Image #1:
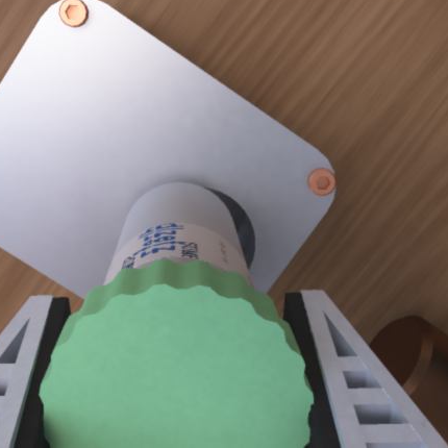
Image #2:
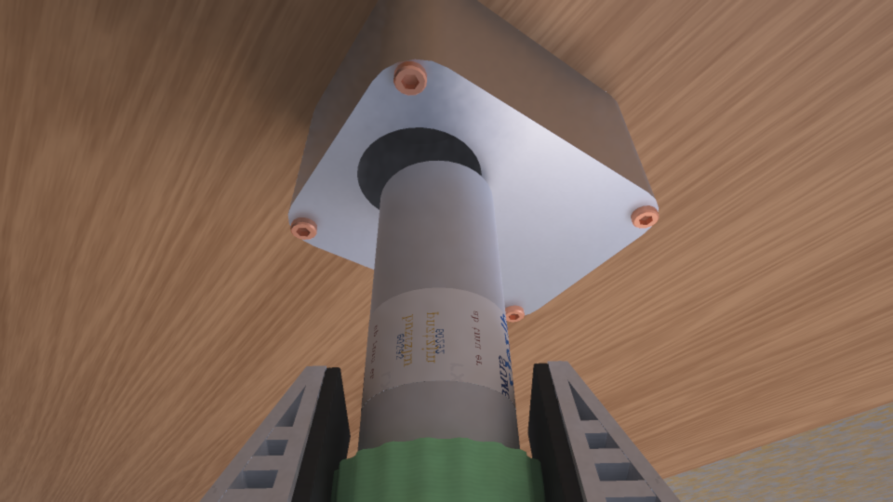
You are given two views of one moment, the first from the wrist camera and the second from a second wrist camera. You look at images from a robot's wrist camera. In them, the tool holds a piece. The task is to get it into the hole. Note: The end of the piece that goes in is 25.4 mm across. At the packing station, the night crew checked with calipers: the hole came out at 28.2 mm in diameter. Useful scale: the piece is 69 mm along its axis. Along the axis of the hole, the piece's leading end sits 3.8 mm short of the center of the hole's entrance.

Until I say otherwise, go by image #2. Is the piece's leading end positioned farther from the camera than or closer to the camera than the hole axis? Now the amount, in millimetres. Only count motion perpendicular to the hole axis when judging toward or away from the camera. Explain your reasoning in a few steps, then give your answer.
Image #2: tip at (436, 201), hole at (419, 178)
Image #1: tip at (179, 235), hole at (196, 244)
Let g be the gap along the axis, d the offset away from image #2's camera, and s the offset to the right in image #2
s ≈ 3.9 mm
In image #2 it looks 5.0 mm out along the axis: 0.66 g + 0.75 d - 0.02 s = 5.0
In image #1 it looks -2.4 mm out along the axis: 0.31 g - 0.95 d - 0.09 s = -2.4
Solving: g = 3.8 mm, d = 3.4 mm
So: farther, 3.4 mm
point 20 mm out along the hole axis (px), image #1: (198, 275)
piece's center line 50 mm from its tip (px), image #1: (177, 336)
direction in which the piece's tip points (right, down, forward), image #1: [-0.01, -0.18, 0.98]
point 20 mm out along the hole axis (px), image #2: (418, 244)
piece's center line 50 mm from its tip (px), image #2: (438, 410)
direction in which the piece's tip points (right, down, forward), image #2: [-0.02, -0.75, 0.66]
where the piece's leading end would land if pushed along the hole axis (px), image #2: (436, 190)
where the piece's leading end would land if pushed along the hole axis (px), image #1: (179, 230)
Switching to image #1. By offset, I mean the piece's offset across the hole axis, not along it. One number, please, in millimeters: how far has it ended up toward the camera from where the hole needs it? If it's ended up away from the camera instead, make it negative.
+3.6 mm
